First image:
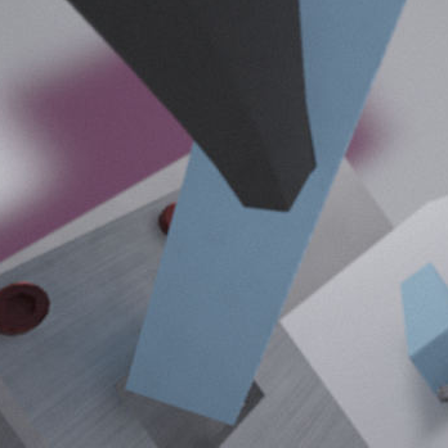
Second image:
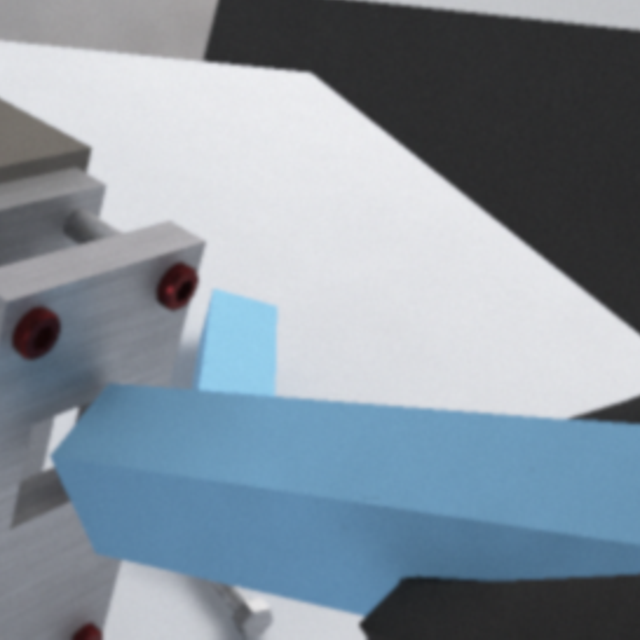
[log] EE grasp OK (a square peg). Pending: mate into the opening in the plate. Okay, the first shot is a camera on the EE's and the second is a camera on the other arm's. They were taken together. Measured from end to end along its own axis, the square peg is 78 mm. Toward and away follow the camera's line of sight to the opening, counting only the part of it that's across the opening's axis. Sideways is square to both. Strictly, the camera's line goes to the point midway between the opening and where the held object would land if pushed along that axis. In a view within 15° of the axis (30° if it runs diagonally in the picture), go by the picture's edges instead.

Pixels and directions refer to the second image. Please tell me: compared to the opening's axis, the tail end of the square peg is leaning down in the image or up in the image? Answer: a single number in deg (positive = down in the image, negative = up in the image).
-25

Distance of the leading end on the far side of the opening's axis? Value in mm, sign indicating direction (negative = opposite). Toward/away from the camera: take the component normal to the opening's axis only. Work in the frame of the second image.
-1.9

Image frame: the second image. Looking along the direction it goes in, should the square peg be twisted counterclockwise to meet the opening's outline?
No.

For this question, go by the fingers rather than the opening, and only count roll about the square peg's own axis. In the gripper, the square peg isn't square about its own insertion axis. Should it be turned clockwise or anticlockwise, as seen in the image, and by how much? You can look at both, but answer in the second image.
clockwise, 2°
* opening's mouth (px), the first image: (196, 391)
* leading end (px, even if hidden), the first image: (202, 367)
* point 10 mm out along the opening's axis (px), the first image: (230, 374)
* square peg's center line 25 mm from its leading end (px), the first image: (247, 239)
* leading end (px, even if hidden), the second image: (98, 465)
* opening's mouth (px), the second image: (66, 459)
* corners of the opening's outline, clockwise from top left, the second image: (32, 425), (122, 389), (97, 489), (9, 529)
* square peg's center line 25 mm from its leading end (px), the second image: (272, 492)
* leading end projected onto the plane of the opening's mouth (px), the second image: (71, 442)
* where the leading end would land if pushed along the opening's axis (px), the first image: (186, 376)

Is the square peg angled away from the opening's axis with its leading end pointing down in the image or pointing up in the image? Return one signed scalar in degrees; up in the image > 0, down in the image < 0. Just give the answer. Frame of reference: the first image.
-30

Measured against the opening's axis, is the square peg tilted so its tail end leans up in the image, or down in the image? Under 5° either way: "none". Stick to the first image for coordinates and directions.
up

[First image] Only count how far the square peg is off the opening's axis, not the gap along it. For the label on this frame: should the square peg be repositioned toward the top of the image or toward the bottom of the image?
Bottom

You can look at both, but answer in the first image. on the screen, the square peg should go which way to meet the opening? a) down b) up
a
